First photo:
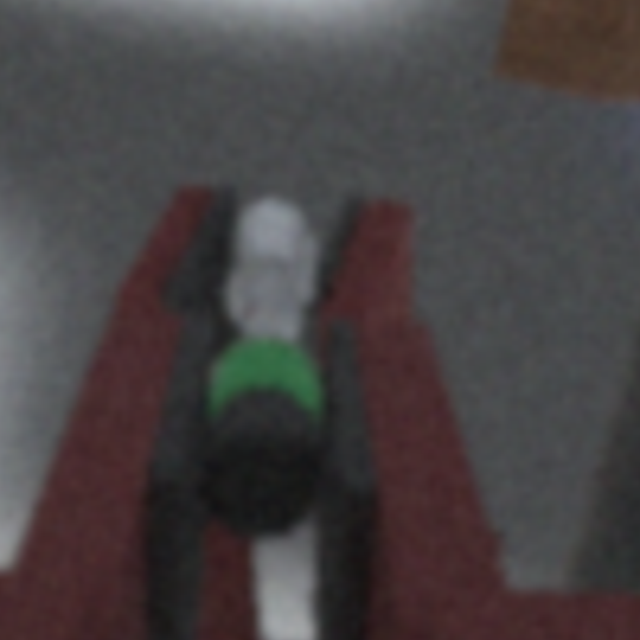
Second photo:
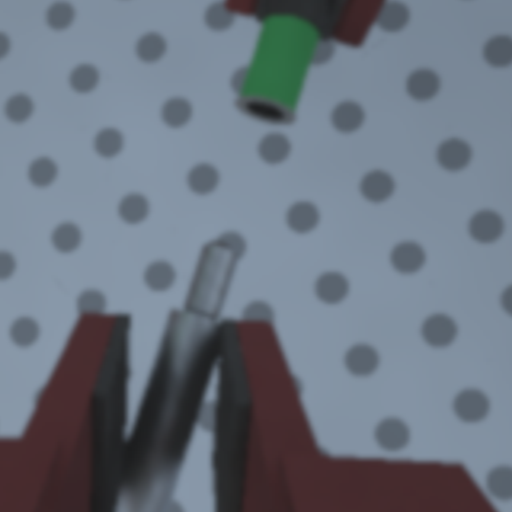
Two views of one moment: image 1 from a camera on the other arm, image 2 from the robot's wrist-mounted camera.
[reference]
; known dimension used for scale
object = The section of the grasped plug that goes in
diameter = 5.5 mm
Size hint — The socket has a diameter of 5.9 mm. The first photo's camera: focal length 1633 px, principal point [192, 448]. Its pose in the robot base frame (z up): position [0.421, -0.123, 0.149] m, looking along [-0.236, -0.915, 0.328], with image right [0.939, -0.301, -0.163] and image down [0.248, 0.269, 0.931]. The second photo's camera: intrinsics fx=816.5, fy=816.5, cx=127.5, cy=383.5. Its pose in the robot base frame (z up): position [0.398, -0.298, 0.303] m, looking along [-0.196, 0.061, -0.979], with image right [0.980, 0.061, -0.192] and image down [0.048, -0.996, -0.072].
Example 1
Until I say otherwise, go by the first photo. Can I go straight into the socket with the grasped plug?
Yes. It's lined up and straight, so guide it straight in.
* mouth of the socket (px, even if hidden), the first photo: [265, 387]
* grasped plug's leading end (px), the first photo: [269, 324]
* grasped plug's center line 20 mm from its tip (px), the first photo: [270, 275]
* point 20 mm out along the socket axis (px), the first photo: [268, 325]
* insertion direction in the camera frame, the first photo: [-0.05, 0.33, -0.94]
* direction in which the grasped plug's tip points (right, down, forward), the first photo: [-0.05, 0.34, -0.94]
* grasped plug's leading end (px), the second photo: [223, 245]
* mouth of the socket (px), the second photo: [265, 110]
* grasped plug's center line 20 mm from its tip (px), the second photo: [179, 377]
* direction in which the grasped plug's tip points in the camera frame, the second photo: [0.31, -0.95, 0.00]
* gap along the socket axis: 20.3 mm
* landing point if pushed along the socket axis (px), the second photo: [266, 110]
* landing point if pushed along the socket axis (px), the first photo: [267, 388]
